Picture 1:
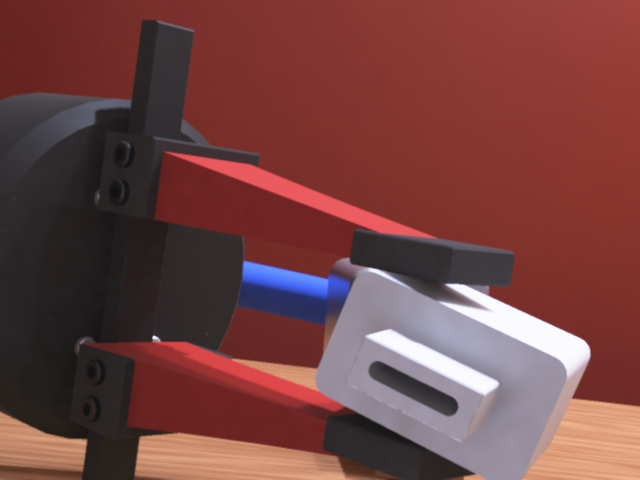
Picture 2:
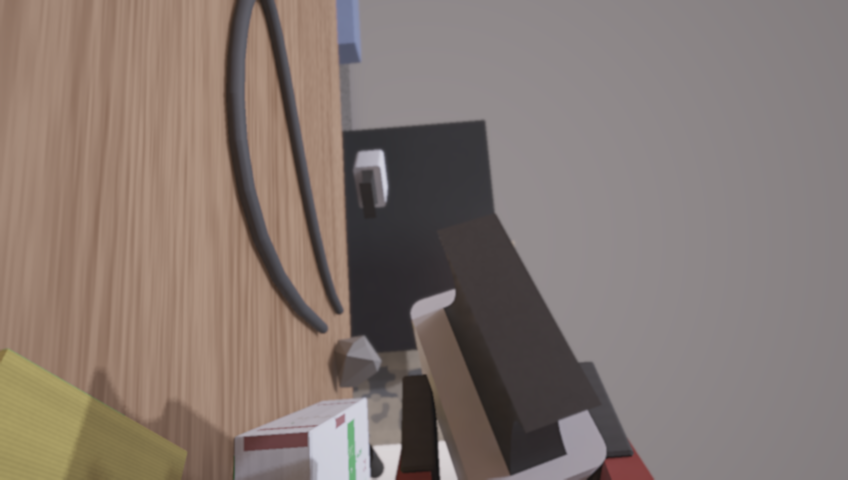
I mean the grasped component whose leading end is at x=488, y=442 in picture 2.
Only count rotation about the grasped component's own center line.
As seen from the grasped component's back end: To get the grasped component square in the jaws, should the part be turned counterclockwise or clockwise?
Clockwise
